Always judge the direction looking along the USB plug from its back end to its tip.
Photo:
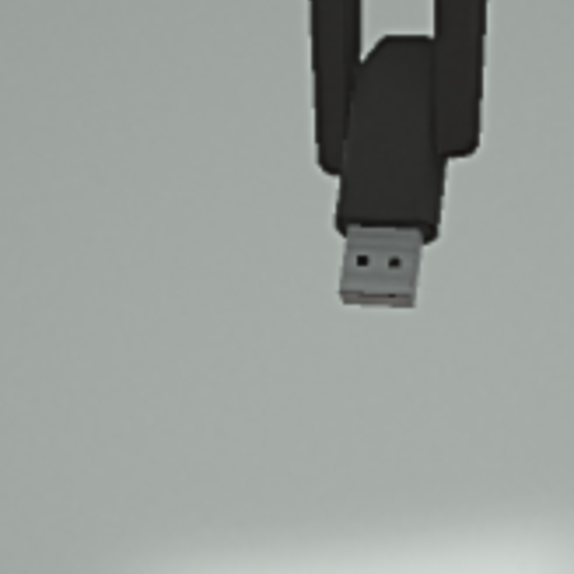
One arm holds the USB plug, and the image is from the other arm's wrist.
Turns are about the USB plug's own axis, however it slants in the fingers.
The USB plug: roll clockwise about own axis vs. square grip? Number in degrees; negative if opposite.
-19
